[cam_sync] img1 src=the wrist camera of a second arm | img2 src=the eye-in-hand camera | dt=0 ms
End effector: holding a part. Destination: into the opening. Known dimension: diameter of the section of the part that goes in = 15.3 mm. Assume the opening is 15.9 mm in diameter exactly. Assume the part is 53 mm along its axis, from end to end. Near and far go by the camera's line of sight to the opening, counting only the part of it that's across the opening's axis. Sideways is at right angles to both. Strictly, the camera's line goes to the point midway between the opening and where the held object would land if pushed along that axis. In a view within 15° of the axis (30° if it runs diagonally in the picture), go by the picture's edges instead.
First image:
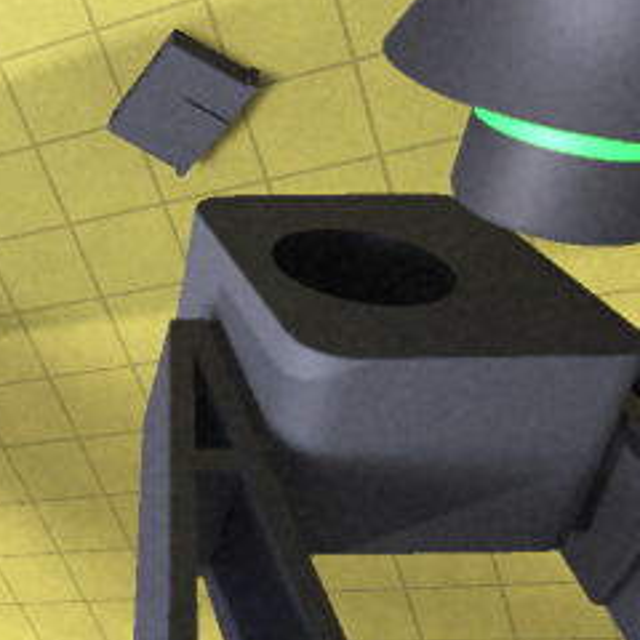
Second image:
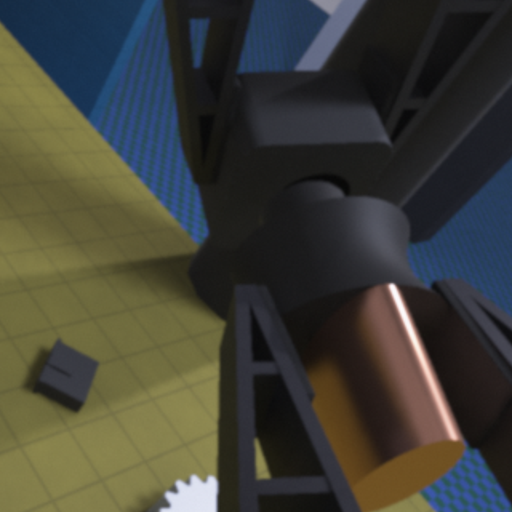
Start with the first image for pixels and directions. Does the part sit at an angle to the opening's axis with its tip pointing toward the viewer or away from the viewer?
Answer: away

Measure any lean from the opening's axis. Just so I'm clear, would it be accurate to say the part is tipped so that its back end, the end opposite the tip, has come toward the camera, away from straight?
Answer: Yes

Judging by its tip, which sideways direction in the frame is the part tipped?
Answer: Left

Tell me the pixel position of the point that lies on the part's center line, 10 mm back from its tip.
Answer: (596, 86)

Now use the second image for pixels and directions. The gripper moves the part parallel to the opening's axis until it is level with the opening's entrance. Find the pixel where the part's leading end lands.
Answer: (286, 166)

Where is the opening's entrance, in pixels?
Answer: (309, 199)

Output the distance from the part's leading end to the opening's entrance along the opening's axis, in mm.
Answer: 10.7

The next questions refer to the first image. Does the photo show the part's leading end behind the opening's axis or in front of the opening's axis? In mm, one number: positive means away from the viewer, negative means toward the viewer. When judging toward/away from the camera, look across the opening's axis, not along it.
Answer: -4.3

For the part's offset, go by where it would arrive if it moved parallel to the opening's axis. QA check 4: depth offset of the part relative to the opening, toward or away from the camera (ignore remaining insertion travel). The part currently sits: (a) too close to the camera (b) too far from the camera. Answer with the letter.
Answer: a

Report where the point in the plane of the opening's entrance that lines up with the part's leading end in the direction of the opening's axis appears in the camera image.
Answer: (513, 319)

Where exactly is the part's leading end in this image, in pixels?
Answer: (551, 204)

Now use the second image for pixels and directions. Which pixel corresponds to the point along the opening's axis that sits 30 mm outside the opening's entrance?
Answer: (353, 323)

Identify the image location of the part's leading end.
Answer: (300, 208)

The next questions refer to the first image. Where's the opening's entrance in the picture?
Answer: (361, 265)

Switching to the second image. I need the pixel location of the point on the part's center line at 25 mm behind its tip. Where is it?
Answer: (339, 320)
